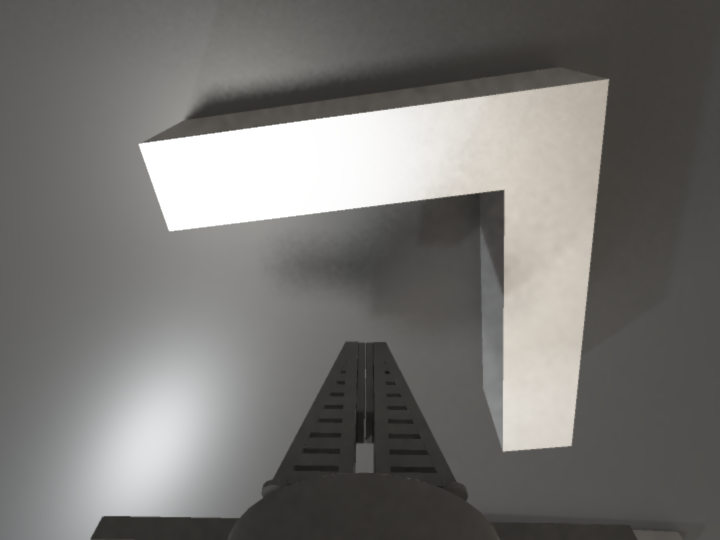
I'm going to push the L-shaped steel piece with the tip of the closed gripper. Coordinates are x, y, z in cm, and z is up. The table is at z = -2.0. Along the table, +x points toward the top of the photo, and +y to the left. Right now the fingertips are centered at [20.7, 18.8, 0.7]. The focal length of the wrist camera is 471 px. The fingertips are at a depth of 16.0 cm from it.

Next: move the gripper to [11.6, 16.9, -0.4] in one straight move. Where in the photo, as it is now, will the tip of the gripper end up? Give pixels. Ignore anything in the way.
[407, 503]

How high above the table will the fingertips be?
1.6 cm

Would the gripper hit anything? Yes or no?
No
